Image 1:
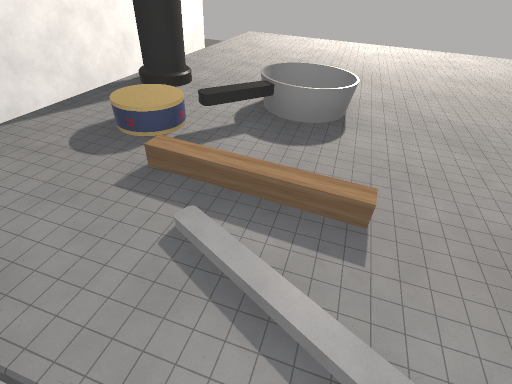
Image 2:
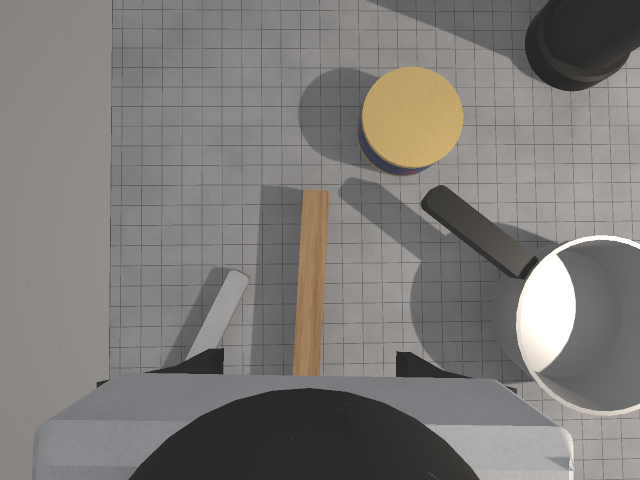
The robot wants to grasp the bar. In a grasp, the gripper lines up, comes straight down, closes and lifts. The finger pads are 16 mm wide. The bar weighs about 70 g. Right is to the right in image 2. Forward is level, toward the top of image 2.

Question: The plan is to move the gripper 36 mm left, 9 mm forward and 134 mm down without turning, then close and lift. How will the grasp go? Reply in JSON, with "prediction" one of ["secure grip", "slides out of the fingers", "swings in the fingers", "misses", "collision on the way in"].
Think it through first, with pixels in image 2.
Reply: Open fingertips: (226, 298) and (315, 300)
Their height above the table: 12 mm
Way in: a finger hits the bar at (316, 294).
Answer: {"prediction": "collision on the way in"}
